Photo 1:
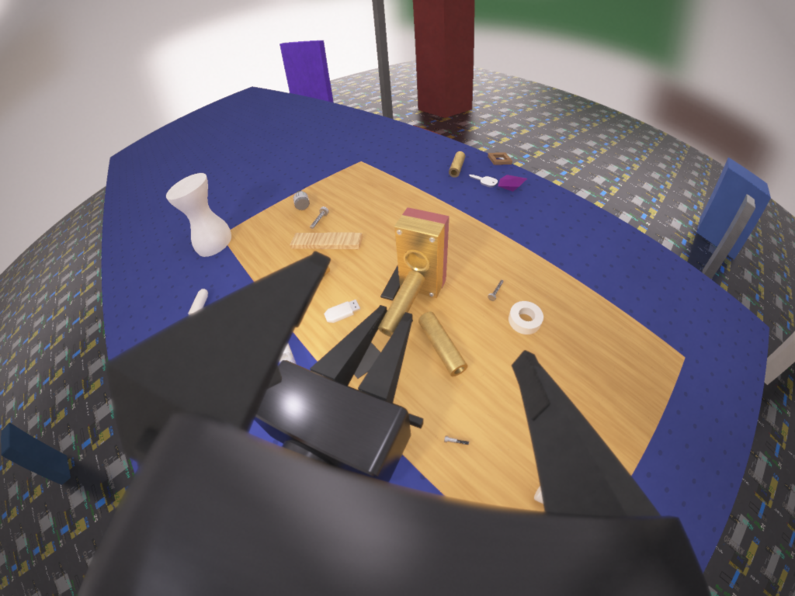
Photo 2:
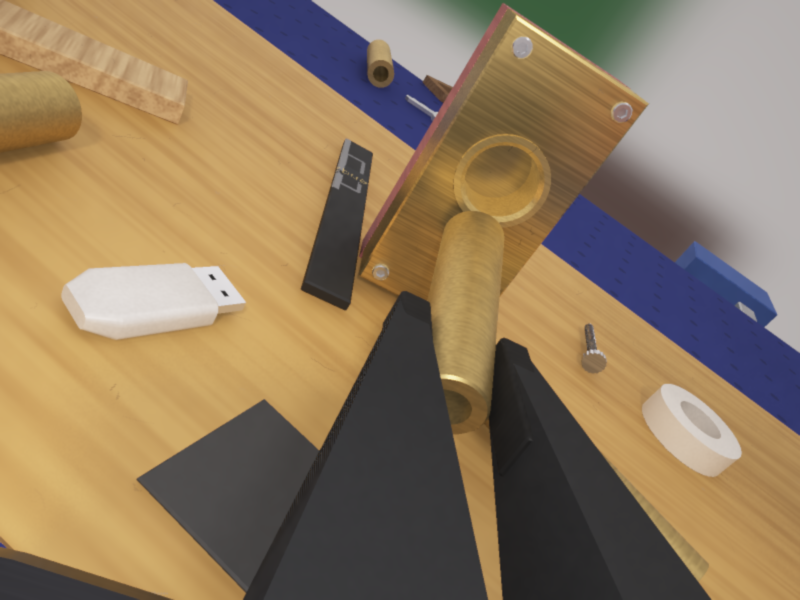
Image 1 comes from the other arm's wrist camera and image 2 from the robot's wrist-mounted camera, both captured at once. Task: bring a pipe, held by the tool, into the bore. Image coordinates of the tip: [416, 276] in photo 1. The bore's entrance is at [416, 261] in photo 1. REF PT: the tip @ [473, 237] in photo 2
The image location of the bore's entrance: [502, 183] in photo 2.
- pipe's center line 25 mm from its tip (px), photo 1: [406, 295]
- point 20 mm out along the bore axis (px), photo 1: [408, 275]
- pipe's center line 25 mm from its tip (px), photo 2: [465, 286]
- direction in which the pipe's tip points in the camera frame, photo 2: [0.17, -0.61, 0.77]
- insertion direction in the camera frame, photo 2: [0.04, -0.52, 0.85]
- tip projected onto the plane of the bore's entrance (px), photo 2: [472, 233]
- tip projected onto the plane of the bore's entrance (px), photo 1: [417, 274]
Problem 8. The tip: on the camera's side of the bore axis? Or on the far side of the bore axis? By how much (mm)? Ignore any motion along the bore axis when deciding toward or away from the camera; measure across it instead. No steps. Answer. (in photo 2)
13.5 mm to the far side
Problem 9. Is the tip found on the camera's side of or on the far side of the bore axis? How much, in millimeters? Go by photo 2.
13.5 mm to the far side
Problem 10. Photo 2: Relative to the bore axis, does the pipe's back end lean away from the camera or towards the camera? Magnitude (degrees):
4° away
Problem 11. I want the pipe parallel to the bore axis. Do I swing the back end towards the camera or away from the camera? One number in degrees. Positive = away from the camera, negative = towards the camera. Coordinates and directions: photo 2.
-4
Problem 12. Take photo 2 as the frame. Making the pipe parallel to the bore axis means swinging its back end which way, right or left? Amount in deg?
9° right
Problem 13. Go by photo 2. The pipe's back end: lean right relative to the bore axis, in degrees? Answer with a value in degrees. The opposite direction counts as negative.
-9
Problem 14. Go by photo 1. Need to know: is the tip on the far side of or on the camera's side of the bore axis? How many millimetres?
16.0 mm to the far side
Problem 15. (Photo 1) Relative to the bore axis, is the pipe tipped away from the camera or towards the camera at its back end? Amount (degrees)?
10° away
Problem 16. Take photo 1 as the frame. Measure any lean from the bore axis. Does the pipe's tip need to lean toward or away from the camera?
It needs to lean away from the camera.
